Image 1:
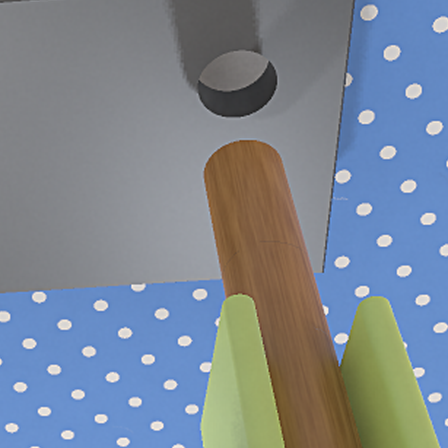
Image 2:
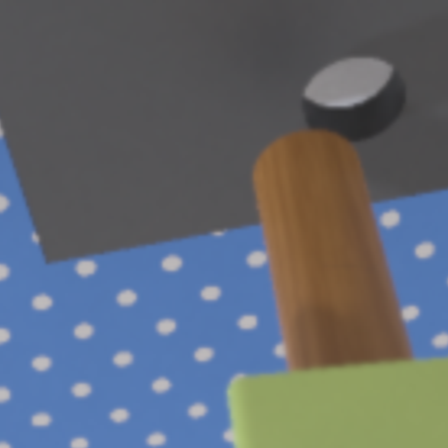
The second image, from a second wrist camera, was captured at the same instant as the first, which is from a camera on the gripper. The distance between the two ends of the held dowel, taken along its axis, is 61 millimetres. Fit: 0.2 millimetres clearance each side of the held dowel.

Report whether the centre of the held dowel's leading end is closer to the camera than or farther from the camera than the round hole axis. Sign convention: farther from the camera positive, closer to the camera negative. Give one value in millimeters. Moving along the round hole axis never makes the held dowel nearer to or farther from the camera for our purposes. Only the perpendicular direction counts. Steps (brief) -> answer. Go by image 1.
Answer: Image 1: tip at (243, 171), round hole at (237, 85)
Image 2: tip at (306, 172), round hole at (353, 101)
Let g be the gap along the axis, d the offset away from image 1's camera, and s the offset to the right in image 1
s ≈ -2.0 mm
In image 1 it looks 11.7 mm out along the axis: 0.56 g + 0.83 d + 0.01 s = 11.7
In image 2 it looks -6.6 mm across the axis (right is positive): -1.0 d + 0.1 s = -6.6
Solving: g = 11.4 mm, d = 6.4 mm
Final answer: 6.4
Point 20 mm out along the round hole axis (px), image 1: (258, 171)
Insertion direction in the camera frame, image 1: [0.00, -0.66, 0.75]
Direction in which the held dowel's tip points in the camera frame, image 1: [0.00, -0.66, 0.75]
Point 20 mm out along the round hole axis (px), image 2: (387, 216)
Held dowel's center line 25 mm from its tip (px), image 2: (345, 341)
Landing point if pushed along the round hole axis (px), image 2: (291, 109)
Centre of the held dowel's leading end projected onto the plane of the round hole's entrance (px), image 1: (232, 123)
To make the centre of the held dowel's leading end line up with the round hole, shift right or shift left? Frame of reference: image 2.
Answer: Right
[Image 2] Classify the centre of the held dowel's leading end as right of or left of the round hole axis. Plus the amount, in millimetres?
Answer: Left, 6.6 mm
